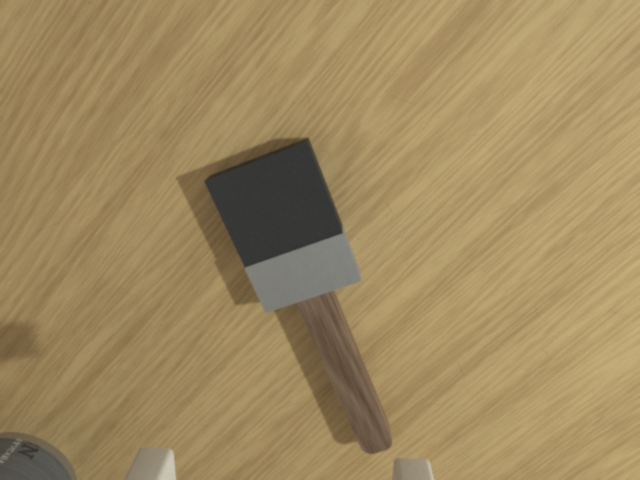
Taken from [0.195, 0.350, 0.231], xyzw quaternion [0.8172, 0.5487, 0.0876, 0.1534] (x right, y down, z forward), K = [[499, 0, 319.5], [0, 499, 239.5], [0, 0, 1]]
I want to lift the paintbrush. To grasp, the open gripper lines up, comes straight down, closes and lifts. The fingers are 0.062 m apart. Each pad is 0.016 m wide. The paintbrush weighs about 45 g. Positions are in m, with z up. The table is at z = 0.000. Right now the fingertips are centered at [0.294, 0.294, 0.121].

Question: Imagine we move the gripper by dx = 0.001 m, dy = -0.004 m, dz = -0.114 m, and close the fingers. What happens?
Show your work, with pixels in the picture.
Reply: Open fingertips: [236, 297] and [360, 301]
Their height above the table: 0.007 m
Way in: clear.
The fingers overlap it by 0.006 m from their tips.
Width at the pads: 0.042 m
Once gripped, the pads press on it about 15° from head-on.
Weight: about 45 g
Center of mass: [311, 286], 0.008 m horizontally from the middle of where it's gripped
The pads can hold that.
Answer: It's held firmly, and lifts cleanly.

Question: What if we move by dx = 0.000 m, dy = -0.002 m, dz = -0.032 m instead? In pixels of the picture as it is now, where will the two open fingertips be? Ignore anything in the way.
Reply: [197, 399] and [375, 406]

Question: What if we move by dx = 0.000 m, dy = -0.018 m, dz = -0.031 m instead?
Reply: [156, 415] and [332, 422]
